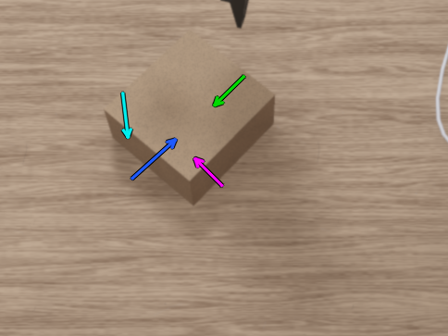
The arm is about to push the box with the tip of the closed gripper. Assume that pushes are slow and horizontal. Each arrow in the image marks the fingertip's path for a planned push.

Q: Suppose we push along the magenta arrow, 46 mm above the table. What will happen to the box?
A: It slides, and turns clockwise by about 10° (seen from above).
